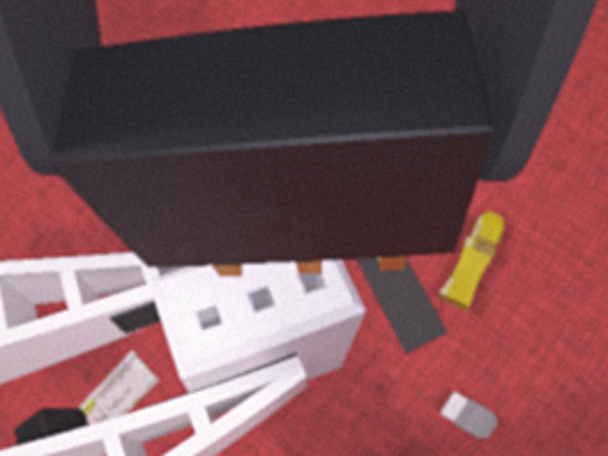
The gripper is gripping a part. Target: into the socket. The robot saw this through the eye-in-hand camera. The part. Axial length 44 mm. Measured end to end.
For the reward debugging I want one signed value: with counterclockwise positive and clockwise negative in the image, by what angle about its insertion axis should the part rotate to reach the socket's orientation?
22°

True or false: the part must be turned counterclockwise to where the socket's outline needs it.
True

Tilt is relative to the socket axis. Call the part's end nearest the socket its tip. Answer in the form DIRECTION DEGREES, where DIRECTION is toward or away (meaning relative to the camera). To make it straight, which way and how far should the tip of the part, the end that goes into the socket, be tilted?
toward 5

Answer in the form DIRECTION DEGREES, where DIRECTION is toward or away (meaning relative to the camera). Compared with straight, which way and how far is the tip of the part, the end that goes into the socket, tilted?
away 5

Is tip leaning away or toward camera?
away

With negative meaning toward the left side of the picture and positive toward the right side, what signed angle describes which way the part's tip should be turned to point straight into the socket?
-9°

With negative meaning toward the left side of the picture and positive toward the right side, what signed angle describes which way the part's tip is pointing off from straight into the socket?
+9°

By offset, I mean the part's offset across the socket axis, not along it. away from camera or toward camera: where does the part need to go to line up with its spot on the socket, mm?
away from camera, 9 mm

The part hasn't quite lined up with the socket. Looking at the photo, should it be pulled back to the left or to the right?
It should be pulled back to the left.

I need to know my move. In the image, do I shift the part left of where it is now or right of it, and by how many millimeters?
Left of it, 8 mm

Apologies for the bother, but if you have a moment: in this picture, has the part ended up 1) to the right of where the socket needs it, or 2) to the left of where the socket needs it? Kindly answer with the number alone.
1
